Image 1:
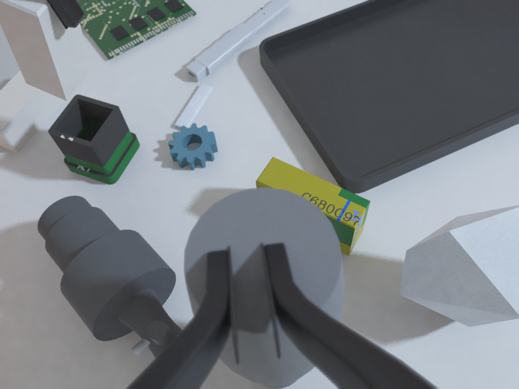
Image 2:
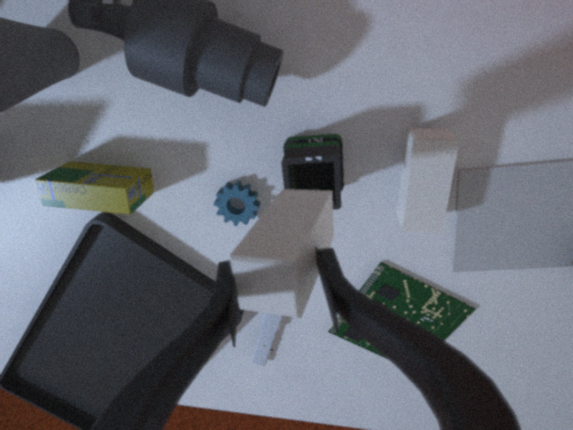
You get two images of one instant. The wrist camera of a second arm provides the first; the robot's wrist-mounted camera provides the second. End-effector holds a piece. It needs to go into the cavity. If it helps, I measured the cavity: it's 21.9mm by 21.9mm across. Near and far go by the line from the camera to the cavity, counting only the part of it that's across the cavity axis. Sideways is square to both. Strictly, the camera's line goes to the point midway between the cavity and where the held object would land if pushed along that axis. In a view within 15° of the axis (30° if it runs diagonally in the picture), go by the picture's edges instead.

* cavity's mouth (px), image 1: (83, 119)
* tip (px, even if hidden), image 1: (59, 77)
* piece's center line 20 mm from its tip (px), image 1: (49, 46)
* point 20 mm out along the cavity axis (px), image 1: (68, 92)
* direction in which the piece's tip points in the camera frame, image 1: [-0.13, 0.45, 0.89]
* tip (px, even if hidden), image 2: (309, 212)
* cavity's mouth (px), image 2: (311, 184)
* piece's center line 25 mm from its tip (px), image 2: (290, 243)
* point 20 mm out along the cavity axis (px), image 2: (309, 202)
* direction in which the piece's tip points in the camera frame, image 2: [0.31, -0.45, 0.84]
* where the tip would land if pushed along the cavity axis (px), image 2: (312, 184)
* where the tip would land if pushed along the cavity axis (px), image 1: (83, 119)
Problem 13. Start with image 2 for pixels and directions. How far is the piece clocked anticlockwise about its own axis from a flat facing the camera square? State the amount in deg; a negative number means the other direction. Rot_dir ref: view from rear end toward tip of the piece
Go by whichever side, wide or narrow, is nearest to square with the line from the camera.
30
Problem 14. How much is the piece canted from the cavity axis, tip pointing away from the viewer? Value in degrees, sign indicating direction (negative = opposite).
-3
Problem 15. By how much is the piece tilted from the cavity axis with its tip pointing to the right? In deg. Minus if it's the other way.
12
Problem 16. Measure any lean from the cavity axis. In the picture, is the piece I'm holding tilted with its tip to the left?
No
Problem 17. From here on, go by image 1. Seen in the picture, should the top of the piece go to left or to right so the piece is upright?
left
